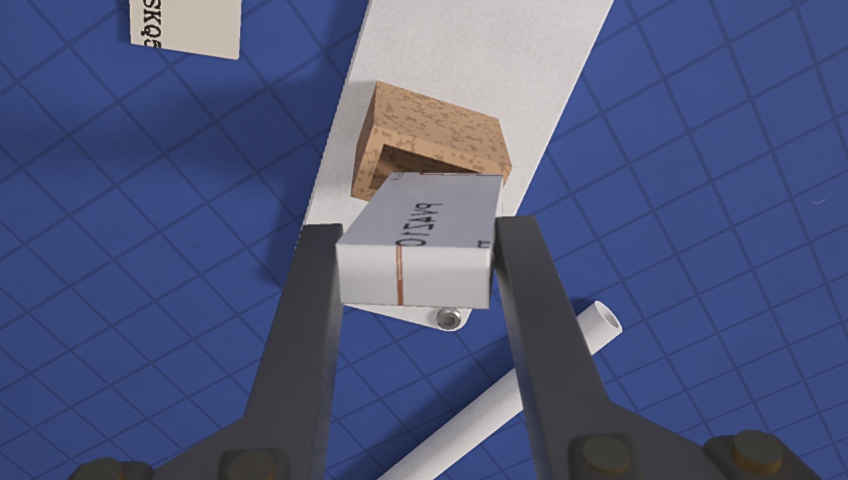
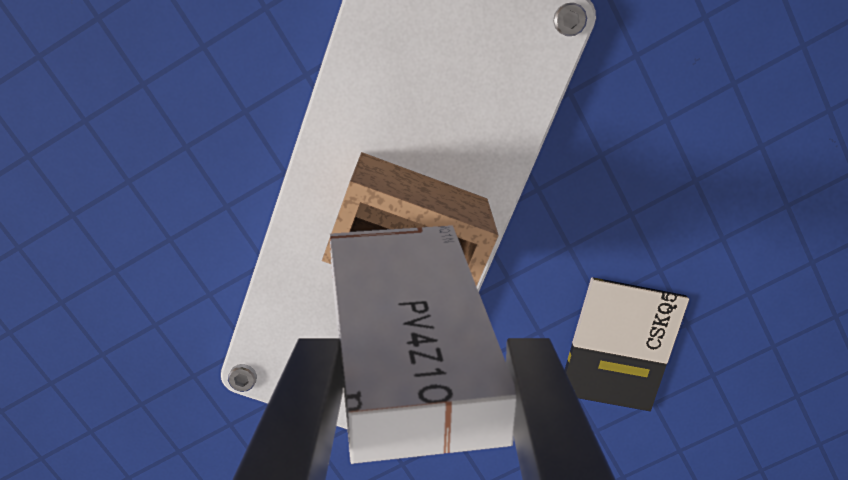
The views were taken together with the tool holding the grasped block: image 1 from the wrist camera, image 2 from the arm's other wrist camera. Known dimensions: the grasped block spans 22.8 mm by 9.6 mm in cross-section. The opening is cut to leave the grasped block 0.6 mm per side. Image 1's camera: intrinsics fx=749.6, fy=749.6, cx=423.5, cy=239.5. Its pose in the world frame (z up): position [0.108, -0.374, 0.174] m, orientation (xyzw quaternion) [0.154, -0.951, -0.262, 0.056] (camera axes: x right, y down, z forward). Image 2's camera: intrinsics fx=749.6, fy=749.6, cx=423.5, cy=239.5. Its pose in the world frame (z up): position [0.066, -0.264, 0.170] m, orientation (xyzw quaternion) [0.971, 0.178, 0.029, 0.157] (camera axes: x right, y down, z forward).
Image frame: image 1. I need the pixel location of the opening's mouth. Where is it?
(430, 182)
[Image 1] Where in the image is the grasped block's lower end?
(447, 195)
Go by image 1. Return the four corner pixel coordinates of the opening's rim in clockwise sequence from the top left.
(383, 143), (493, 176), (474, 218), (368, 188)
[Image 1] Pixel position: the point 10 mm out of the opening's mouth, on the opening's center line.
(432, 204)
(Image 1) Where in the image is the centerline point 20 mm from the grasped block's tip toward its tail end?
(434, 224)
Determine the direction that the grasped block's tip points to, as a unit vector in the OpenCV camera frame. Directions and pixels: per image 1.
[0.14, -0.32, 0.94]
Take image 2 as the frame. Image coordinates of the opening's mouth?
(409, 248)
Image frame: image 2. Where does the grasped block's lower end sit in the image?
(391, 250)
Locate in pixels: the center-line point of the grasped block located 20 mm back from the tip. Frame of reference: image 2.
(406, 313)
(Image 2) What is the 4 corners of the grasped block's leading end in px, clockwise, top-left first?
(329, 232), (452, 224), (450, 267), (331, 276)
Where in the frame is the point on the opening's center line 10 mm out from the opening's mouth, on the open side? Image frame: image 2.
(408, 266)
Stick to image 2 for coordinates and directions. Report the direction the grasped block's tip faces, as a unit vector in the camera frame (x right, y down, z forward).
[-0.16, -0.51, 0.85]
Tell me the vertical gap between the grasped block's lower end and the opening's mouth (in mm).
4.3 mm
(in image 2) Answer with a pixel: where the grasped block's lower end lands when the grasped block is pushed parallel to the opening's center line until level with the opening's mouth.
(392, 243)
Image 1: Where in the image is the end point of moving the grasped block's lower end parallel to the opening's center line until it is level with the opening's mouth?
(446, 185)
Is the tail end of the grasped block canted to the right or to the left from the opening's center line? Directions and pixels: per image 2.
right
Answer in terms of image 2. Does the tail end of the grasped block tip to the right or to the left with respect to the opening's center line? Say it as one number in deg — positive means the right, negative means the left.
10
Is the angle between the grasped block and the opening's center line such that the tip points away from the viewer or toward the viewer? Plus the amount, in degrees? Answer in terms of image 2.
toward, 12°
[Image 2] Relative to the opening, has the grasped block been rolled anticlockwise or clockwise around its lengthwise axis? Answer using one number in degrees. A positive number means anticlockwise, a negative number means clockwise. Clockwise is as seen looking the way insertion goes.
21
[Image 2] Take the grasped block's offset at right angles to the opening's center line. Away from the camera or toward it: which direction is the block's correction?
Away from the camera.
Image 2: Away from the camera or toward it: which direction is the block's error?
Toward the camera.
